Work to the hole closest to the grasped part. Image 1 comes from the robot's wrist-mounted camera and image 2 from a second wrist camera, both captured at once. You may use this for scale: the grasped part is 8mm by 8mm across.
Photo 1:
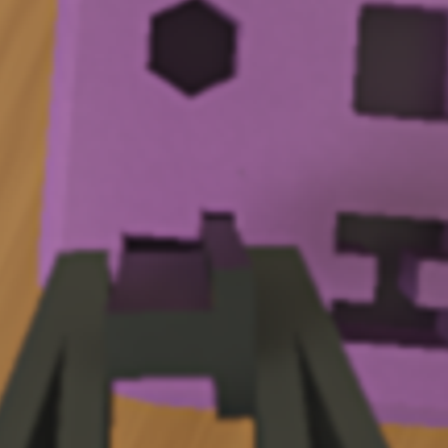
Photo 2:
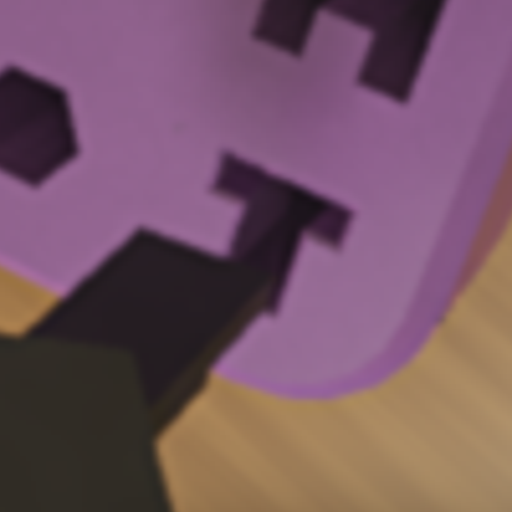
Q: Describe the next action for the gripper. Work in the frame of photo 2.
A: Twist the grasped part 6° clockwise, as seen from its rear end. Then slide it straight in.
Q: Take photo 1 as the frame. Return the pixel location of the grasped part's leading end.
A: (178, 278)
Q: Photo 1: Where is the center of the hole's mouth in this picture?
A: (177, 264)
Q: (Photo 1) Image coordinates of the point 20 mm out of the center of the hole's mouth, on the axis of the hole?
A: (178, 294)
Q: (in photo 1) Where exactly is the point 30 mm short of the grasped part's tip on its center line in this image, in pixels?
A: (180, 335)
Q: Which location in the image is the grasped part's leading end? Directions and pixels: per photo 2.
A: (192, 313)
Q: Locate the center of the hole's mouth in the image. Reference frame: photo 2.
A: (265, 241)
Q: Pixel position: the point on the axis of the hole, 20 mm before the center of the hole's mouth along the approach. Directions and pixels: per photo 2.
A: (135, 375)
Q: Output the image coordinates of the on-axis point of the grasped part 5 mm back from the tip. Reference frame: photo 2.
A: (158, 348)
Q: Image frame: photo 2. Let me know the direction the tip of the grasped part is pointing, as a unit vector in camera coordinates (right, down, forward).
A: [0.45, -0.30, 0.84]
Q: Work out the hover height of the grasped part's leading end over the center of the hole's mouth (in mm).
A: 11 mm
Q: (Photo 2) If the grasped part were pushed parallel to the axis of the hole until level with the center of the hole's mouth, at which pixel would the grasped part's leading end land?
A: (263, 240)
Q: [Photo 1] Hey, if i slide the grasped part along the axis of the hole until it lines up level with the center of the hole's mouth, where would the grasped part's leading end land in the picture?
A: (178, 262)
